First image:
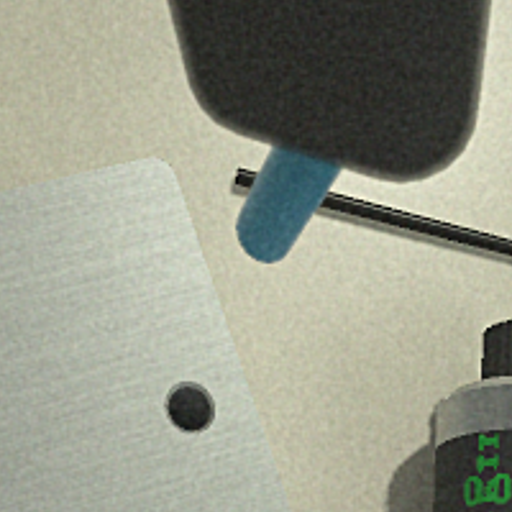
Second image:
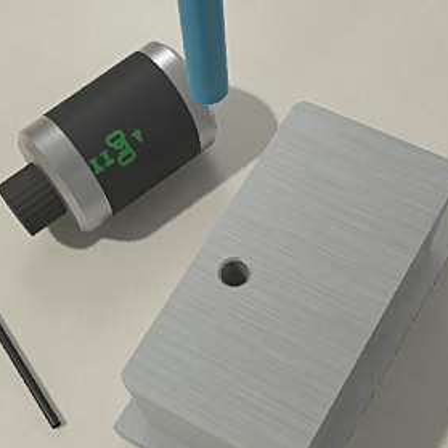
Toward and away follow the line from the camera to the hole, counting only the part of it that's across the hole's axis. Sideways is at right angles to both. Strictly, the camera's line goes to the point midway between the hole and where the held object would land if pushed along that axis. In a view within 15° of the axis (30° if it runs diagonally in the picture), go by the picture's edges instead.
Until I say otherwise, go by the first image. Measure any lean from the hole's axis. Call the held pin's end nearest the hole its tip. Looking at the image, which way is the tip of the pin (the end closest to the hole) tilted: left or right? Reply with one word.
left

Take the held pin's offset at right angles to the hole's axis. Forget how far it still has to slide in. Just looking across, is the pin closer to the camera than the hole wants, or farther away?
farther away

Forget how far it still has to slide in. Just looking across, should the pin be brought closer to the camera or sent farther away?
closer
